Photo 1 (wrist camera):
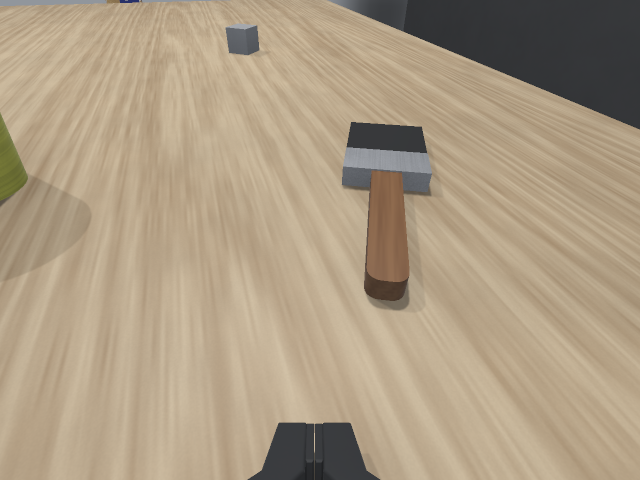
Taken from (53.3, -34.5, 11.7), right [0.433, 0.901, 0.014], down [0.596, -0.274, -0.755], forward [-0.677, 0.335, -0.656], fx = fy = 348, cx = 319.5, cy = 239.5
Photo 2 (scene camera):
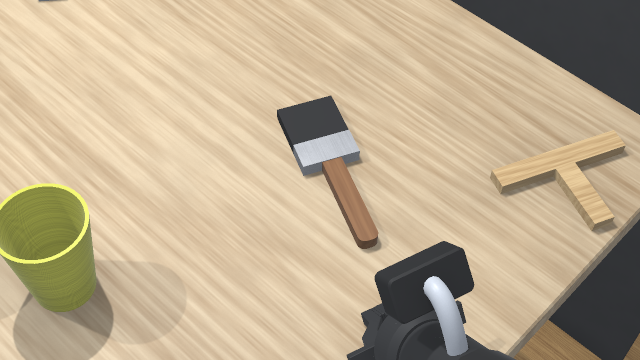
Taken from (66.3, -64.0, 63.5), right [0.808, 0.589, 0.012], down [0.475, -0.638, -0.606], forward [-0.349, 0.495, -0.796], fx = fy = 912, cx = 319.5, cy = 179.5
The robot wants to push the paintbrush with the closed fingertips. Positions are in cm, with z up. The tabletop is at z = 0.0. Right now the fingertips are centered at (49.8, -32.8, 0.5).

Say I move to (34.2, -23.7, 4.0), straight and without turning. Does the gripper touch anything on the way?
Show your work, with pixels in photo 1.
Path of the gripper's tip: (314, 439) to (342, 103)
Height above the table: 0.5 cm to 4.0 cm
Nothing is in the way.
Answer: No.
